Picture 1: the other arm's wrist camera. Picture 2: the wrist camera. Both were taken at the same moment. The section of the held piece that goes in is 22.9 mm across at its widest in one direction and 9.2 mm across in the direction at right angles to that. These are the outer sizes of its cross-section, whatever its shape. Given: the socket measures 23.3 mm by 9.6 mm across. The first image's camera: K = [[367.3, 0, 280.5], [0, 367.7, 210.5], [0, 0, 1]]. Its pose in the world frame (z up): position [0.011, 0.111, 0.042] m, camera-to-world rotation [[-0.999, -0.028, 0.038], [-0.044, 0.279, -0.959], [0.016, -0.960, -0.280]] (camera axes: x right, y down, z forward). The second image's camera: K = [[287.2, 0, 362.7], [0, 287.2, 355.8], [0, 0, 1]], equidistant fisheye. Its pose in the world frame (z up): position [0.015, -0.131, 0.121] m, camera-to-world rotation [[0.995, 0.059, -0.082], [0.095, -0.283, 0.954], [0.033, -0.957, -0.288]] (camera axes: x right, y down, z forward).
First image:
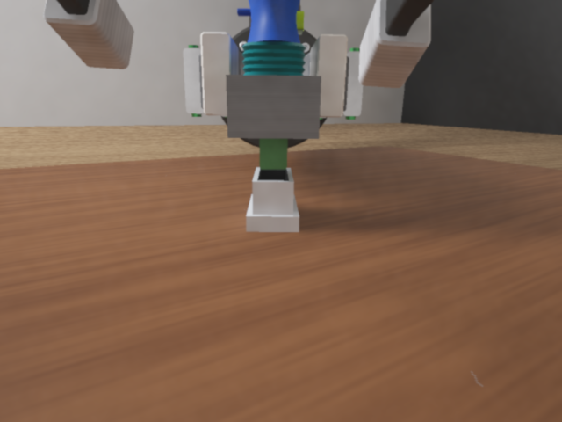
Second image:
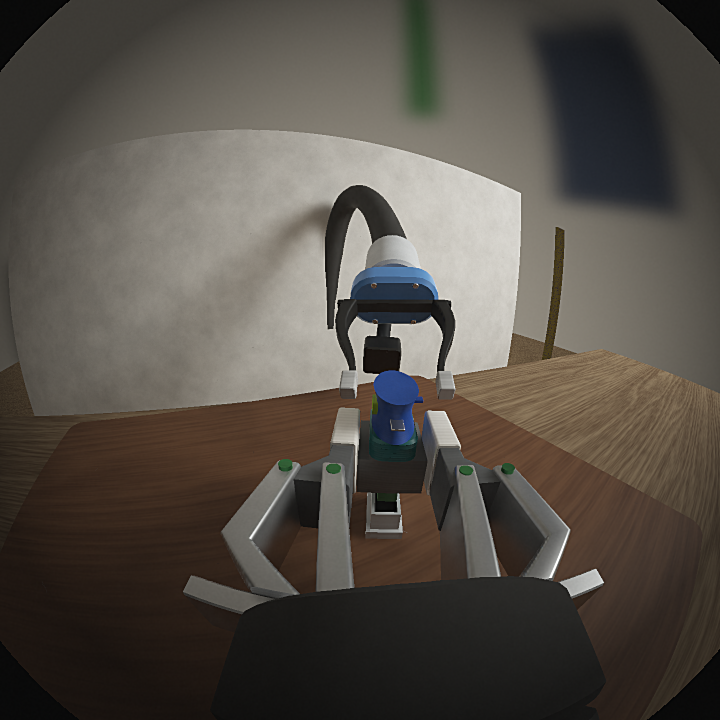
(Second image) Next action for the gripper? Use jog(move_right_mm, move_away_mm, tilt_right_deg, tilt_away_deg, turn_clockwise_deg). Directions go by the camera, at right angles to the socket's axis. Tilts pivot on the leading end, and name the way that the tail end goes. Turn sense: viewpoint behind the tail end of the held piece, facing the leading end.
jog(0.2, -2.1, 0, 0, 0)

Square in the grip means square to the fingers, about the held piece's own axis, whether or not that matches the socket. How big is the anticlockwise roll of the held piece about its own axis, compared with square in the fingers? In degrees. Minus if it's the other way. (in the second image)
0

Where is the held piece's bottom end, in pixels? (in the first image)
(273, 164)

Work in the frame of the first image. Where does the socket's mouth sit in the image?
(273, 174)

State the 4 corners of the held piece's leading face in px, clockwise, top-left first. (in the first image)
(262, 159), (284, 159), (286, 169), (260, 169)

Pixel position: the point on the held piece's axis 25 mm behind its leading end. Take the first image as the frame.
(273, 91)

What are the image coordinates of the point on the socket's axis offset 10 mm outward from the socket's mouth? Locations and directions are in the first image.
(273, 146)

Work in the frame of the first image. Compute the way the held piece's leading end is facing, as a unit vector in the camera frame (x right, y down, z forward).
[-0.01, 0.96, 0.28]

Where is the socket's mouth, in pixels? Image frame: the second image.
(385, 494)

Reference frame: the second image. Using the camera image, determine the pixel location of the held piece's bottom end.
(386, 486)

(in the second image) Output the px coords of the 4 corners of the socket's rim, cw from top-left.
(376, 479), (393, 480), (396, 511), (376, 510)

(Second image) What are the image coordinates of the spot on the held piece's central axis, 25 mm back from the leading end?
(390, 446)

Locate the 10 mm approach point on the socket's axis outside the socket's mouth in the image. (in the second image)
(387, 480)

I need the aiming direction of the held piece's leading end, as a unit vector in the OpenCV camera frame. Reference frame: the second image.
[-0.04, 0.96, 0.29]

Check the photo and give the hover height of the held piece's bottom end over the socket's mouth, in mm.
4

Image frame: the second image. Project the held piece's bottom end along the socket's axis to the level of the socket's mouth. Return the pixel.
(385, 491)

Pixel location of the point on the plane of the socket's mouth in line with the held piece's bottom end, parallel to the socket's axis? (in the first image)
(273, 175)

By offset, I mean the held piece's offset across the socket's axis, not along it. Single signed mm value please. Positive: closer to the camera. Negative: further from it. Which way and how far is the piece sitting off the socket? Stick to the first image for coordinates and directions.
2

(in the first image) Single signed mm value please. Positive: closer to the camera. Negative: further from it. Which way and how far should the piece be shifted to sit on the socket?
-2
